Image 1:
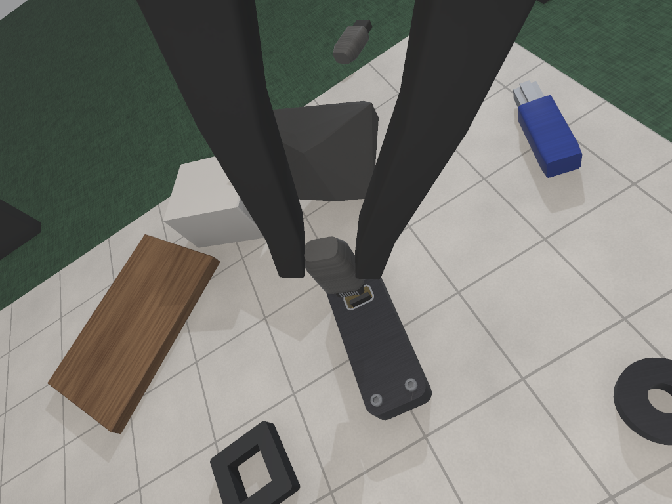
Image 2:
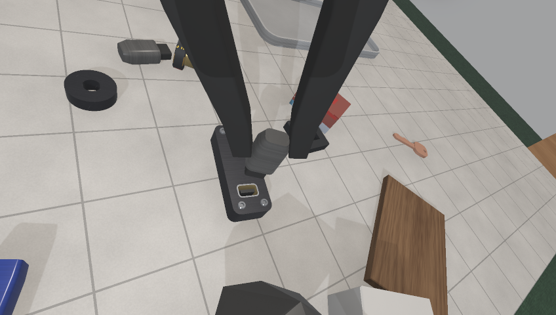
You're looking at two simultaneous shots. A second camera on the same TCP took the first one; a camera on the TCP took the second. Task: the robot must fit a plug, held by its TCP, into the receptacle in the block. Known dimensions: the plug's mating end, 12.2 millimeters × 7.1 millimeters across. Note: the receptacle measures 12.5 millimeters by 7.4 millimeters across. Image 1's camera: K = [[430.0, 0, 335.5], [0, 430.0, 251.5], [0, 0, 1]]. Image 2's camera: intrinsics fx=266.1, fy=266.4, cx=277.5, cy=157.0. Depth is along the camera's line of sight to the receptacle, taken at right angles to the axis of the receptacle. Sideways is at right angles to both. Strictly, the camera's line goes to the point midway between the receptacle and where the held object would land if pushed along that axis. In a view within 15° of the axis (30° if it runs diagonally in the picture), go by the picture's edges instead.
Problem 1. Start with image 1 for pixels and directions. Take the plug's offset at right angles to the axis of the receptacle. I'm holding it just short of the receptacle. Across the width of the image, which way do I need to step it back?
To the left.

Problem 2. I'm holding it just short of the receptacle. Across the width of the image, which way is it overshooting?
To the right.

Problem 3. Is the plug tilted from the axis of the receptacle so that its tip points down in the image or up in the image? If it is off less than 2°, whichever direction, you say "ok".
ok

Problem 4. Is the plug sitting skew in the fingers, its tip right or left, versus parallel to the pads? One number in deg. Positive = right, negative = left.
21

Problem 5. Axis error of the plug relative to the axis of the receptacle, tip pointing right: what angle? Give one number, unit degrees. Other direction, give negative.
-2

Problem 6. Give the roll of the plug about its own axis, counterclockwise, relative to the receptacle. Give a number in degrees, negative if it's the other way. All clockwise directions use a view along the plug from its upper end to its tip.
-19

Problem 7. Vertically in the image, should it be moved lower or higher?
Higher

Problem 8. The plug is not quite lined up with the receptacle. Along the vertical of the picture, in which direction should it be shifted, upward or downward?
Upward

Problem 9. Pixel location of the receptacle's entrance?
[358, 297]

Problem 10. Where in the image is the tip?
[350, 288]

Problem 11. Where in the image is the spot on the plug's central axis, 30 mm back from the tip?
[325, 255]

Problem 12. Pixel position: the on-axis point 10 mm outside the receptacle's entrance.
[351, 288]

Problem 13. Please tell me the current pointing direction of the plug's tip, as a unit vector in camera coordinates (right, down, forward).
[0.34, 0.48, 0.81]

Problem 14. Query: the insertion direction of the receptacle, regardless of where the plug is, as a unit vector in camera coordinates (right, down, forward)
[0.37, 0.47, 0.80]

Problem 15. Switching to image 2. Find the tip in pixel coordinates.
[254, 172]

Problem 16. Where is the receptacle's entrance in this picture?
[248, 190]

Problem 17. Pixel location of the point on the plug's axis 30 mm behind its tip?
[273, 142]

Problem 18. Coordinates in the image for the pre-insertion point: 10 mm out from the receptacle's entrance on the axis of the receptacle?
[253, 183]

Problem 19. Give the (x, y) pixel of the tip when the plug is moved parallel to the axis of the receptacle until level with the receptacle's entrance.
[245, 185]

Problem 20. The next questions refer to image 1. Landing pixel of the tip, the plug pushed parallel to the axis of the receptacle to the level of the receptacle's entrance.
[363, 303]

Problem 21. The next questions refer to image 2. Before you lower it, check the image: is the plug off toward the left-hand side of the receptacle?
Yes

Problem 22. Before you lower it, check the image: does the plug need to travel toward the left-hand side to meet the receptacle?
No
